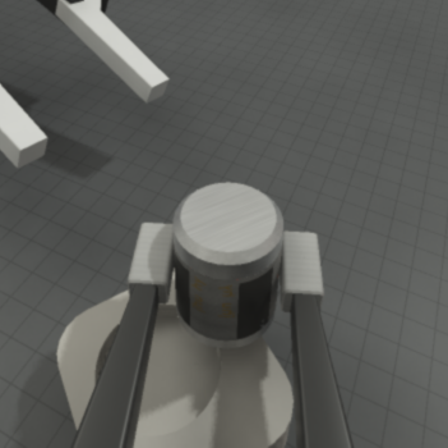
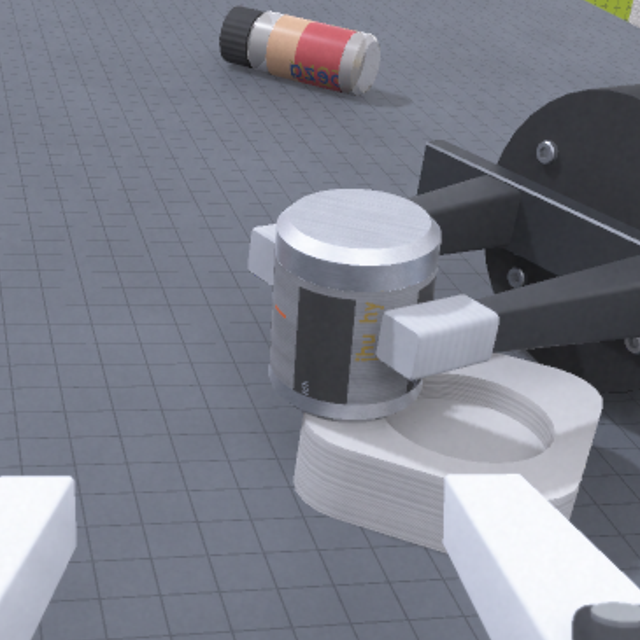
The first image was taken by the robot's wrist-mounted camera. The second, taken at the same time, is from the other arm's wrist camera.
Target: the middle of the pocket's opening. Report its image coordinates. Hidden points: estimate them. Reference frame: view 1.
x=159, y=363
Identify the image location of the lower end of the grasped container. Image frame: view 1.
x=225, y=305
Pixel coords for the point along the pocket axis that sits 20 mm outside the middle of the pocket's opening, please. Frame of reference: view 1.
x=155, y=320
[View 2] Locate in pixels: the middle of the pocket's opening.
x=466, y=415
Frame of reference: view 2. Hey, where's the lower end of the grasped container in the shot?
x=344, y=385
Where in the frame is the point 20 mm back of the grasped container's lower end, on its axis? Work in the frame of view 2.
x=352, y=292
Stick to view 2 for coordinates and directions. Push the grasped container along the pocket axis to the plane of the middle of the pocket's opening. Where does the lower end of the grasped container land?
x=343, y=392
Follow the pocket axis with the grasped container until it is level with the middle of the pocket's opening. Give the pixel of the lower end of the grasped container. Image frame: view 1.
x=225, y=308
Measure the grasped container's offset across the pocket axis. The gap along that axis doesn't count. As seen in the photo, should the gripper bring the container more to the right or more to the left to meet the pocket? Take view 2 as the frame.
It should bring it more to the right.
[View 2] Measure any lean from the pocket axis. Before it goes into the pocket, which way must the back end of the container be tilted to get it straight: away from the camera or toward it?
The back end must be tilted 4.7° away from the camera.
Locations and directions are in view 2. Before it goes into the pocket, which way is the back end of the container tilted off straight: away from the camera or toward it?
The back end is tilted 4.7° toward the camera.
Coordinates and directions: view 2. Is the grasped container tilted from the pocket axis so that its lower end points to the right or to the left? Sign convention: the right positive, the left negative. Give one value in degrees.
+3.5
